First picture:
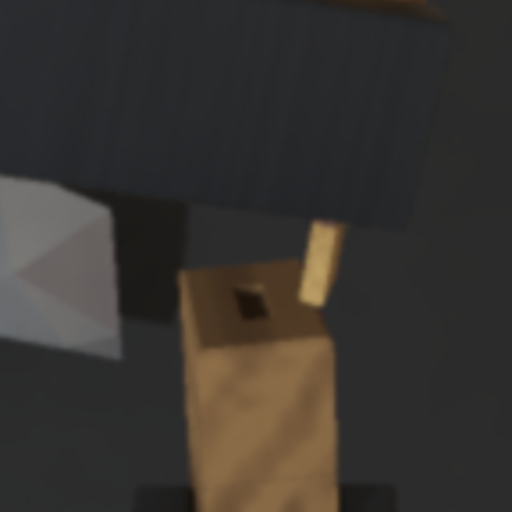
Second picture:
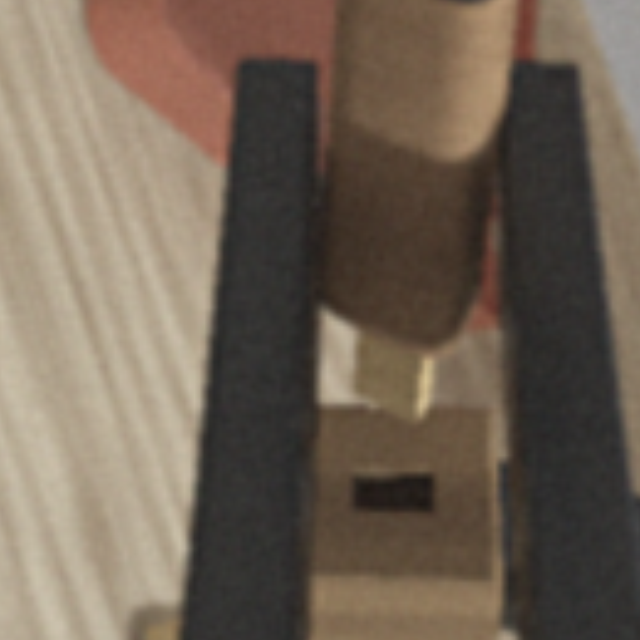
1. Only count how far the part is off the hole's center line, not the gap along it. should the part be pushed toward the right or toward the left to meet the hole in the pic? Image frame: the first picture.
toward the left
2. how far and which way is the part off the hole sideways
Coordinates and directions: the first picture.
5.6 mm right
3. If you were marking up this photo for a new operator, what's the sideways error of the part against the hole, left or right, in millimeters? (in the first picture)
Right, 5.6 mm
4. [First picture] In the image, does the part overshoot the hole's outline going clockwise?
Yes.
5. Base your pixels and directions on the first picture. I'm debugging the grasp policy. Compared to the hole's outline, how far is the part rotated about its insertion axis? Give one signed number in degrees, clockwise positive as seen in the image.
24°
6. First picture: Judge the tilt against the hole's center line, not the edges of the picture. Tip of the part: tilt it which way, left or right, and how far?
11° to the right
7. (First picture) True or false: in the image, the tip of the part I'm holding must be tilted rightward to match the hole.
True
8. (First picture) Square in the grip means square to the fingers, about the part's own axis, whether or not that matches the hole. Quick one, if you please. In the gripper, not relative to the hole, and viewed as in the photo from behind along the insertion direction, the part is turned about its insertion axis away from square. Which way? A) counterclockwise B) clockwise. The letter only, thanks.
B
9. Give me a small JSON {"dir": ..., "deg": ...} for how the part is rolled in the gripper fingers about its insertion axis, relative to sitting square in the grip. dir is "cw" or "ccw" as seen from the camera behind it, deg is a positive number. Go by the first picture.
{"dir": "cw", "deg": 24}
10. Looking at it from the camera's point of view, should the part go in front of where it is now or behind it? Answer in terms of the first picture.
front
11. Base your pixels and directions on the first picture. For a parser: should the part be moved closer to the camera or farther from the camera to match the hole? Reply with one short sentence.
It should be moved closer to the camera.
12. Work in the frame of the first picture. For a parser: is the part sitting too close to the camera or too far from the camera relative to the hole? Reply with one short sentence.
It is too far from the camera.
